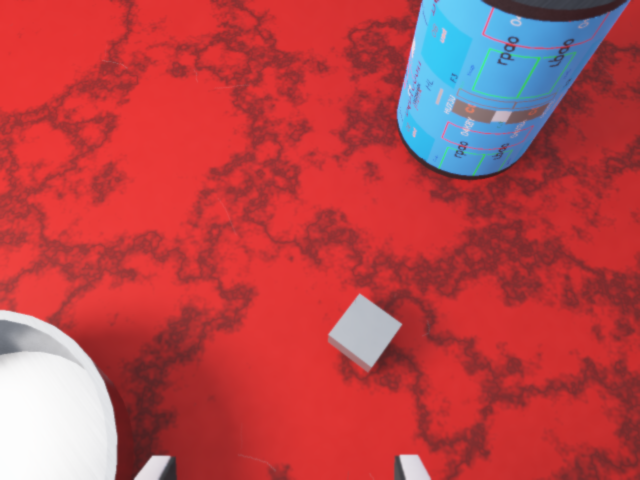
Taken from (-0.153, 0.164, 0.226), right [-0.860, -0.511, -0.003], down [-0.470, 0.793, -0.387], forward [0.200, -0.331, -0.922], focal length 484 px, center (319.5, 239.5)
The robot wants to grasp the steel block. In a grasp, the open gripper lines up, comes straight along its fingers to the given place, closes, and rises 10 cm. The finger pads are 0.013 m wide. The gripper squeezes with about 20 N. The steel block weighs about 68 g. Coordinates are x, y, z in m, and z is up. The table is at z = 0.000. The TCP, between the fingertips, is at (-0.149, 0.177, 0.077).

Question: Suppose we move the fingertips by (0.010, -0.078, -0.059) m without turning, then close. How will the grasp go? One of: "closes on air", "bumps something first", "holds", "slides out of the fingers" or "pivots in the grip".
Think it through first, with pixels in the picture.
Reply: Open fingertips: (300, 289) and (434, 289)
Their height above the table: 0.018 m
Way in: clear.
The fingers overlap it by 0.002 m from their tips.
They meet a corner or a slope.
That's too steep for friction to hold.
Answer: slides out of the fingers

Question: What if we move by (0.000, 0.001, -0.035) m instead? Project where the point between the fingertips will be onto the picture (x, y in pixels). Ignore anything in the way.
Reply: (290, 473)
